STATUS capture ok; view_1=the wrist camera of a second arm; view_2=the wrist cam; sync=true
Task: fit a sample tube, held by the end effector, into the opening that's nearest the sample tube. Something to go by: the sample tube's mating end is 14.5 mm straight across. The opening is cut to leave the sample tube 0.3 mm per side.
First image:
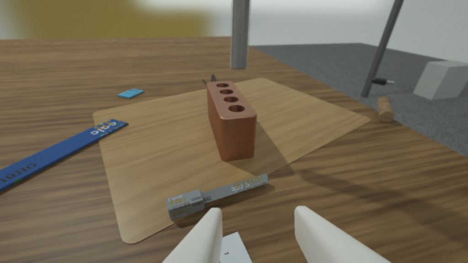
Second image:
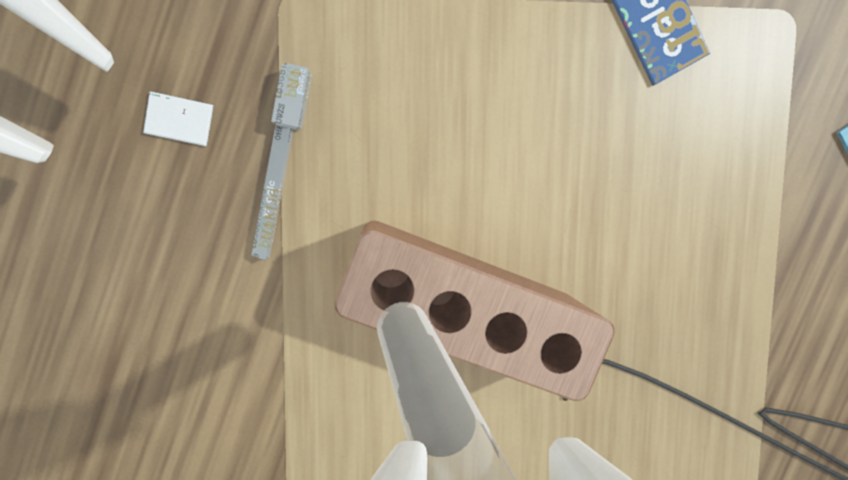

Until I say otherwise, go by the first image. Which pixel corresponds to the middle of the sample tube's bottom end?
(238, 68)

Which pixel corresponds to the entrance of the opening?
(236, 108)

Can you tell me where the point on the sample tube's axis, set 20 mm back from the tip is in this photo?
(239, 42)

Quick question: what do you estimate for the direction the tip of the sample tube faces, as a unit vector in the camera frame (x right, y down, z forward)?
[-0.03, 0.92, 0.39]

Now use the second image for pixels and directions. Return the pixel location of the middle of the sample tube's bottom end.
(402, 325)

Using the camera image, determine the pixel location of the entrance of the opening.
(392, 290)

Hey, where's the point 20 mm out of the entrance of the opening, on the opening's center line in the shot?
(393, 304)

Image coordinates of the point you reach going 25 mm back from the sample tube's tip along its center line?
(417, 363)

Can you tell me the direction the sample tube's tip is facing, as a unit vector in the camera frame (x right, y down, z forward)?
[-0.18, -0.21, 0.96]

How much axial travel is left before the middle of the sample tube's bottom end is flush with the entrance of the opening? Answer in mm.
34.3 mm

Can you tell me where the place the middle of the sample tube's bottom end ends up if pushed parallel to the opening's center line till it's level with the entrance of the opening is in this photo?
(398, 298)

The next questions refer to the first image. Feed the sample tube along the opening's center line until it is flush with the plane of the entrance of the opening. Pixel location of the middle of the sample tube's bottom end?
(237, 106)

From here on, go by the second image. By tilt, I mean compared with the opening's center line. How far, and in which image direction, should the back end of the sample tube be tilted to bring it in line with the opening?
6.4° to the left

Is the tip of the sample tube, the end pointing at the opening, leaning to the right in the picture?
No

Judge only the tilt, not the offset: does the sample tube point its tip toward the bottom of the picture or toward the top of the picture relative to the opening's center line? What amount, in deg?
5.5° up

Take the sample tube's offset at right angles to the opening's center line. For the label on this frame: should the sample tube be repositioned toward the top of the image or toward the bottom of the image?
Top

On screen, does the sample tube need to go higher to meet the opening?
Yes
